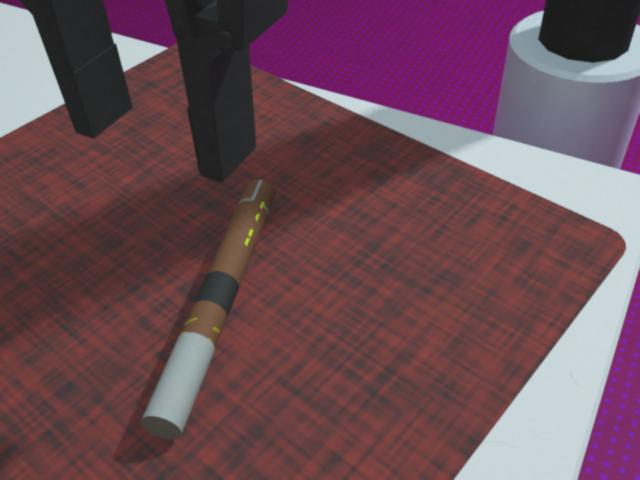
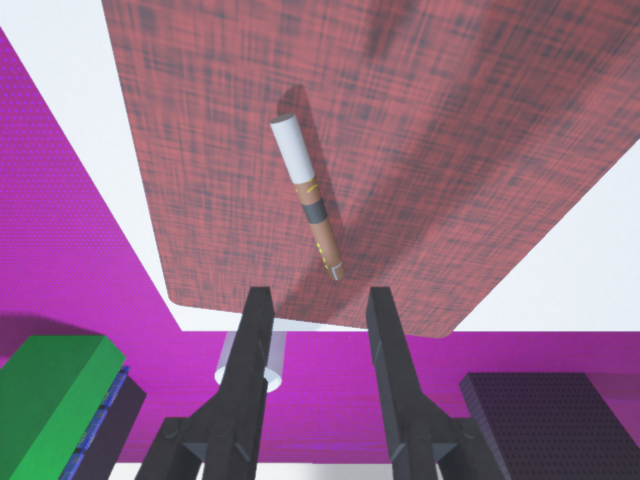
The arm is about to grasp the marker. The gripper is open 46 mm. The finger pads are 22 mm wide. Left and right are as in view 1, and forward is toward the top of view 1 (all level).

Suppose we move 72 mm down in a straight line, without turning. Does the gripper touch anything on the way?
No.
